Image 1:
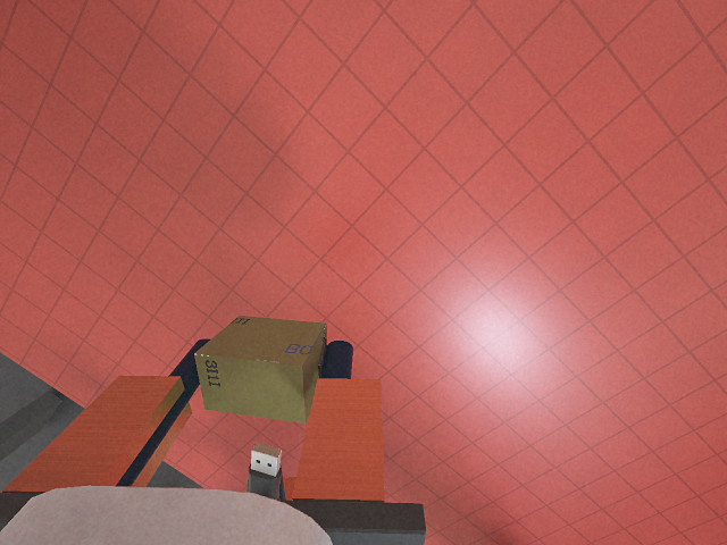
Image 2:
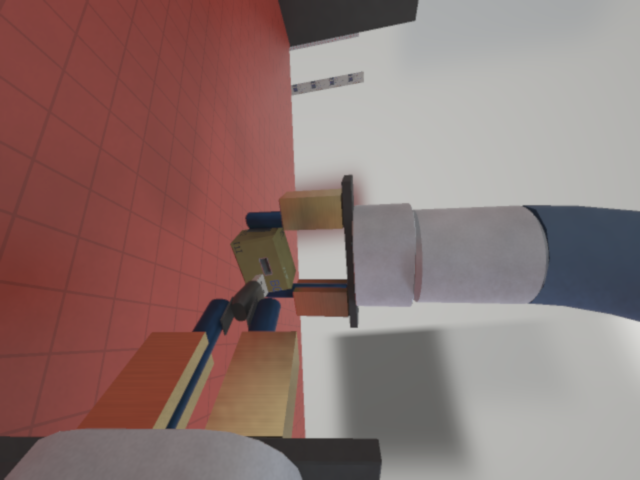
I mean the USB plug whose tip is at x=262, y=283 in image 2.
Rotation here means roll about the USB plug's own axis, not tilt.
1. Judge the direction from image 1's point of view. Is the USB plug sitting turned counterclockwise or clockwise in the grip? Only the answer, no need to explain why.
Clockwise

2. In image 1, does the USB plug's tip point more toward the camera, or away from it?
Toward

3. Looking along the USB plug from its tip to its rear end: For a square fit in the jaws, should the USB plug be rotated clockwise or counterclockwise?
Counterclockwise

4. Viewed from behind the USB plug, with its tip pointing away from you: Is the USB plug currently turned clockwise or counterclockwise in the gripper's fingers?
Counterclockwise
